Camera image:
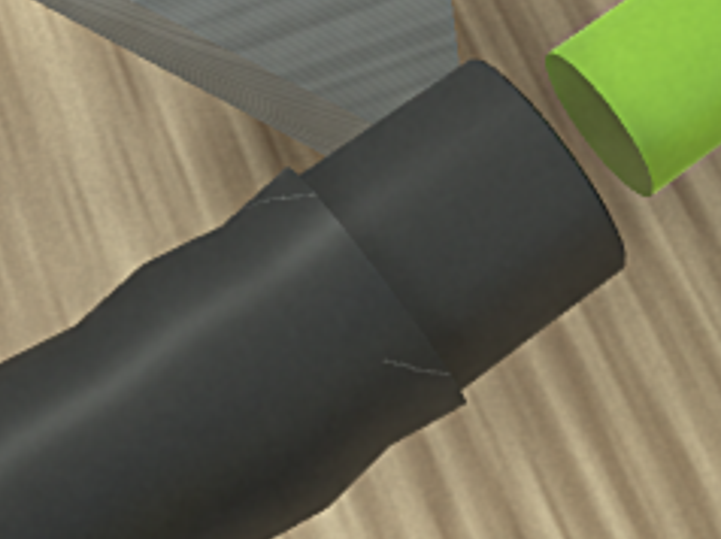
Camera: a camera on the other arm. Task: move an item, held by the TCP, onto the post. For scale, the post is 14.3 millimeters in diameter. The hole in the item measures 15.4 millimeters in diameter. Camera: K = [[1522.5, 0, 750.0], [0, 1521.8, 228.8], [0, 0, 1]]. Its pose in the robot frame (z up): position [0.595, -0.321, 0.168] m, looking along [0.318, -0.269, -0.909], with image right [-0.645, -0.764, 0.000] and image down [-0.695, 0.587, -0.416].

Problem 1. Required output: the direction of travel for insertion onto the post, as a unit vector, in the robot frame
[0.00, -1.00, 0.00]
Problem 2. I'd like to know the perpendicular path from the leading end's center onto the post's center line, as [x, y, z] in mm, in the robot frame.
[0.3, 0.0, -0.4]
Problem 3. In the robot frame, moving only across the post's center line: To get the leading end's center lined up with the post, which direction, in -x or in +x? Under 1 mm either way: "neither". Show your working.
Move down in the image ≈ -0.1 mm, along [-0.90, 0.00, -0.44]
Move away from the camera ≈ 0.5 mm, along [0.44, 0.00, -0.90]
x: -0.1 × -0.9 + 0.5 × 0.44 = 0.3 mm
Final answer: neither
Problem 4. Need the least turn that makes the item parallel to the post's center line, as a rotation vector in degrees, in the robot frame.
[0, 0, 0]
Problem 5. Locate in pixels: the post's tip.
(598, 126)
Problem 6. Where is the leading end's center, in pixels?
(547, 164)
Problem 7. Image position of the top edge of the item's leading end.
(470, 58)
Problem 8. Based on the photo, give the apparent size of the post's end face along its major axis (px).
175
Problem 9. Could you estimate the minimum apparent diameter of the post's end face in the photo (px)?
40
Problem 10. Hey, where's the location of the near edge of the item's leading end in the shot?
(569, 148)
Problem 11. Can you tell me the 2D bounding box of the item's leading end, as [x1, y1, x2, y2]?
[470, 56, 628, 267]
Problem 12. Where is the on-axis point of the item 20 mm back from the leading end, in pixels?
(339, 313)
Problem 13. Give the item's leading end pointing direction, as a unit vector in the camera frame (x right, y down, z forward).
[0.76, -0.59, 0.27]
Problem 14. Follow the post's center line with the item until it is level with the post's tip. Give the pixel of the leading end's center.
(600, 126)
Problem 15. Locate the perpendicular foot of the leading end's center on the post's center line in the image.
(546, 164)
